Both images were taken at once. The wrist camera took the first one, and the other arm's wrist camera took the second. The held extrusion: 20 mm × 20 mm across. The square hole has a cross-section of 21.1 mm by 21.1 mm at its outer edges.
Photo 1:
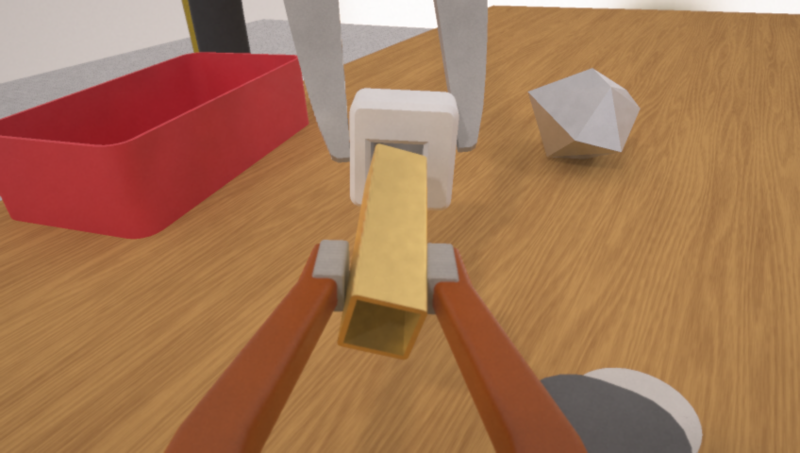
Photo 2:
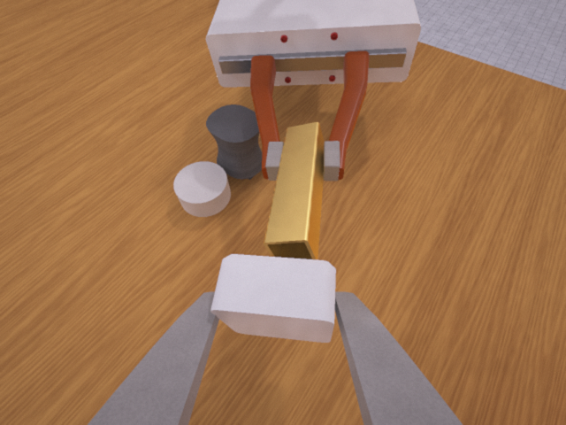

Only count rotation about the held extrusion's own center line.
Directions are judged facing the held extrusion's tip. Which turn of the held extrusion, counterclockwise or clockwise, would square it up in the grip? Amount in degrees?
clockwise, 13.3°

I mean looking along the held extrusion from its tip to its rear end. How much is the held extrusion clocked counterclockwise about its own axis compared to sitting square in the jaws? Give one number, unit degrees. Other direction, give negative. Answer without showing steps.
+13.3

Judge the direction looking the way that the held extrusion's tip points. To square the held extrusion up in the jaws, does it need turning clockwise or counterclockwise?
counterclockwise
